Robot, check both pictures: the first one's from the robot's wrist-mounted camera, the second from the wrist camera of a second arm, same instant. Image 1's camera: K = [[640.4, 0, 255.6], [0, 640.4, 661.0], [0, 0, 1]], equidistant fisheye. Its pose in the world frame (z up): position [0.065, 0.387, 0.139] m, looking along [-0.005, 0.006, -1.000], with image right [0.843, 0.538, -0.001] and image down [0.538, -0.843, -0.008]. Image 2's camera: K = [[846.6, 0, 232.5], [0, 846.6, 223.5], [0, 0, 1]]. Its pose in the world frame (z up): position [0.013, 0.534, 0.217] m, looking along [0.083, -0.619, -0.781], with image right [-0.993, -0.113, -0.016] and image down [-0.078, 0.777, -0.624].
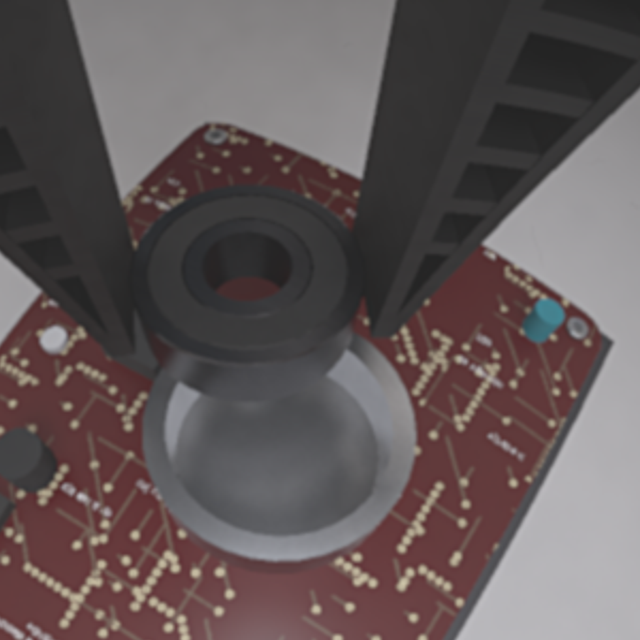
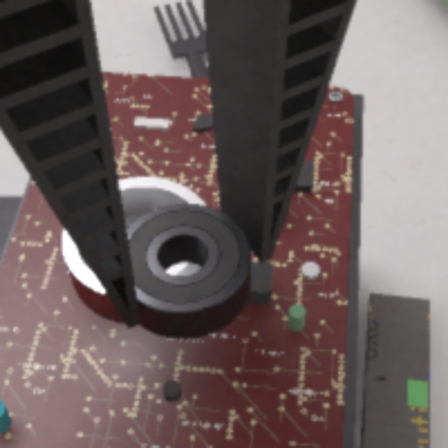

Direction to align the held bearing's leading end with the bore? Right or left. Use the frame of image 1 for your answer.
Right

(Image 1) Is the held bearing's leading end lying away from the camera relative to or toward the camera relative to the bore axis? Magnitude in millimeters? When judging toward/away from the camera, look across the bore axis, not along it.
Away, 17.9 mm

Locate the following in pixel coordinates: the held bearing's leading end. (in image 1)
(248, 308)

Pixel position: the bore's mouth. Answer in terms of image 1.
(279, 425)

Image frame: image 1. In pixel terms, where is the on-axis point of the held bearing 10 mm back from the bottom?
(247, 268)

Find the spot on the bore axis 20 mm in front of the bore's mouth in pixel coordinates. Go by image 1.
(286, 354)

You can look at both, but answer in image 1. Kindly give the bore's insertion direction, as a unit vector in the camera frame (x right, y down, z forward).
[0.00, 0.01, 1.00]

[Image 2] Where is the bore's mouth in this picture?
(138, 233)

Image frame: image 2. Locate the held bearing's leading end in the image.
(185, 283)

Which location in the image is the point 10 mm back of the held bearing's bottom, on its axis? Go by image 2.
(183, 256)

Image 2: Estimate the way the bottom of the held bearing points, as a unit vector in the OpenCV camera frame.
[0.01, 0.63, 0.78]

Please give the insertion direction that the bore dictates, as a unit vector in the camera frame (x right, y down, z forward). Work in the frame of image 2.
[0.02, 0.62, 0.78]

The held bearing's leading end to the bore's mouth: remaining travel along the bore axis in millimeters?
0.2 mm

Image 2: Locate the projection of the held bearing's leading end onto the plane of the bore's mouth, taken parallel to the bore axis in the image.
(185, 283)

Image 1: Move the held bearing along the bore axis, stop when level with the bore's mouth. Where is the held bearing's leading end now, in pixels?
(248, 309)

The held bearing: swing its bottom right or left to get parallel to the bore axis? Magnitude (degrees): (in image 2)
0°

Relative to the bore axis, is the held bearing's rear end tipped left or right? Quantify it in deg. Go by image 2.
0°
